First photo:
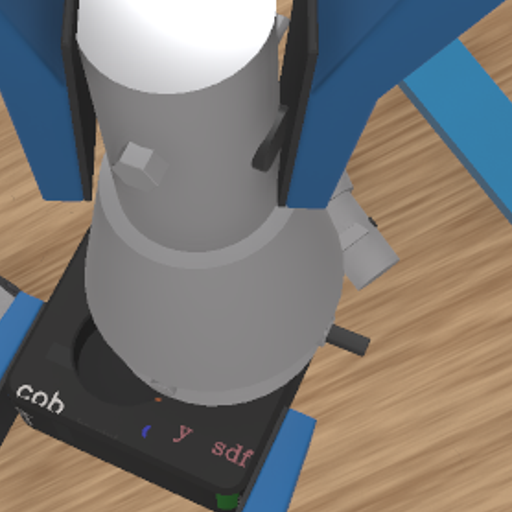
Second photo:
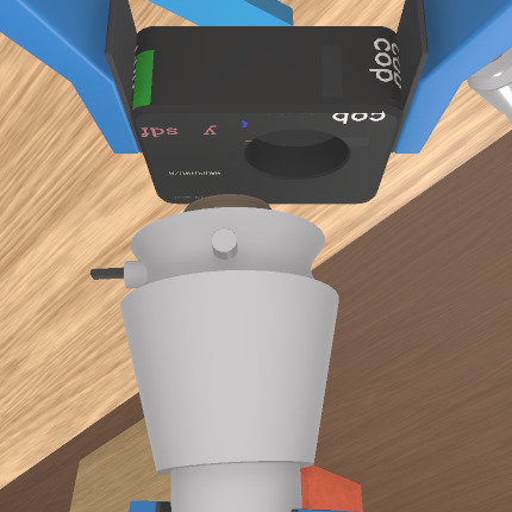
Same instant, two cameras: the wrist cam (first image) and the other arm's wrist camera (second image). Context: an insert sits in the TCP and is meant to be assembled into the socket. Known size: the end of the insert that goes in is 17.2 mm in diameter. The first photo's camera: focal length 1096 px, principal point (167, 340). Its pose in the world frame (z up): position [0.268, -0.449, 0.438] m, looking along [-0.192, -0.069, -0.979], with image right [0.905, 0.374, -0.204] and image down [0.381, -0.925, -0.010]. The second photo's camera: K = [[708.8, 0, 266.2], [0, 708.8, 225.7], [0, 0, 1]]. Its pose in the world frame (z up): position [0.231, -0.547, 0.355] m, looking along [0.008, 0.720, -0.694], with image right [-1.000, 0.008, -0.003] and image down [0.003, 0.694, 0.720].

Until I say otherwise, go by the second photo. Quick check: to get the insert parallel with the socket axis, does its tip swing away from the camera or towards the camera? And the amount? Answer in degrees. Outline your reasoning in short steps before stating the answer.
If it were straight, the insert would be seen about 67° from end-on
It's seen about 66° from end-on
Its tail end leans 67 - 66 = 1° towards the camera, so its tip points away from the camera
Answer: 1° towards
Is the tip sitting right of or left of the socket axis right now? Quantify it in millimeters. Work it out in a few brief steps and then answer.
Tip at (227, 213), socket at (296, 156)
Gap along the axis ≈ 6.7 mm
Pushed straight in, it lands at (228, 180)
Its miss has a component of 67.5 px left
Scale that way ≈ 5.47 px/mm
Offset = 67.5 / 5.47 = 12.3 mm
Answer: 12.3 mm left
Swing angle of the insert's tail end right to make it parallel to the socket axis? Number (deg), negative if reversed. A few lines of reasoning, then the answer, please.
Tip at (227, 213)
30 mm back along its center line: (232, 374)
If it were straight, that would be at (224, 375)
The difference has a component of 8.8 px right
At about 5.9 px/mm, that's 8.8 / 5.9 = 1.5 mm
Its tail end leans asin(1.5 / 30) = 3° that way, so its tip points left
Answer: -3
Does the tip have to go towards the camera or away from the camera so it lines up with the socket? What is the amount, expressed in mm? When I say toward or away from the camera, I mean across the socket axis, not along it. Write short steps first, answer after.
The second photo: tip at (227, 213), socket at (296, 156)
The first photo: tip at (219, 315), socket at (127, 351)
Let g be the gap along the axis, d the offset away from the second photo's camera, and s the offset to the right in the second photo
s ≈ -12.3 mm
In the second photo it looks 10.2 mm out along the axis: 0.89 g + 0.46 d + 0.03 s = 10.2
In the first photo it looks 15.9 mm across the axis (right is positive): 0.63 d - 0.77 s = 15.9
Solving: g = 6.6 mm, d = 10.2 mm
Answer: 10.2 mm towards
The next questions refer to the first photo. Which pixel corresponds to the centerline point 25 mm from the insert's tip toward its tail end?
(209, 247)
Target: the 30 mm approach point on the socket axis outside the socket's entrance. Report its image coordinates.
(110, 278)
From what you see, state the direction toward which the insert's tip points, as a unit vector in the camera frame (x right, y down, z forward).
[0.10, 0.36, 0.93]
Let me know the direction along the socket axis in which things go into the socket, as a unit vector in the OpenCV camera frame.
[0.05, 0.36, 0.93]
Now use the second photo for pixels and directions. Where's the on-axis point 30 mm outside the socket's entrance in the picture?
(299, 322)
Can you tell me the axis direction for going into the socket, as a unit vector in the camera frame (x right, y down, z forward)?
[0.00, -0.93, 0.37]
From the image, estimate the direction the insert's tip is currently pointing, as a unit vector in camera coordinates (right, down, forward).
[-0.05, -0.92, 0.39]
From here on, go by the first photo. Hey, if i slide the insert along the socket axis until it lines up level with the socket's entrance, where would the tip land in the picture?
(219, 330)
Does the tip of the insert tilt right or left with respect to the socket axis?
Right
